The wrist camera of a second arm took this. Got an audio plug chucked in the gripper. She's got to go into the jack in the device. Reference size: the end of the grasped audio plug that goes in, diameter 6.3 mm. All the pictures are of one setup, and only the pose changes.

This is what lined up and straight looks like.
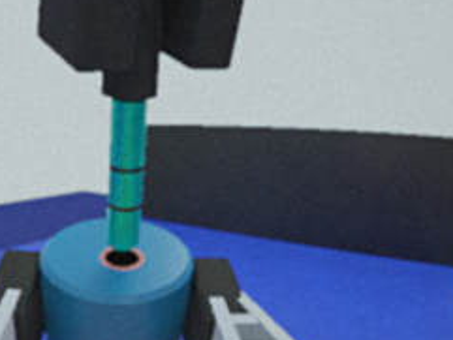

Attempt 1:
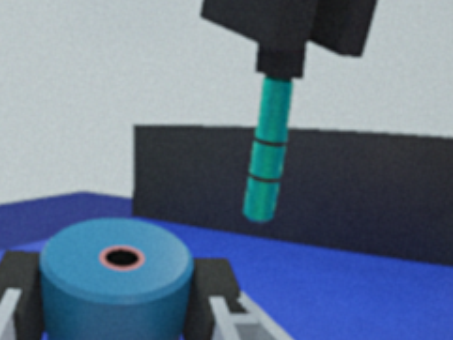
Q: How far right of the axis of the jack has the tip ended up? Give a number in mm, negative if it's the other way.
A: 26.6
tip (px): (257,217)
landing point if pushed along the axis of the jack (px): (251,246)
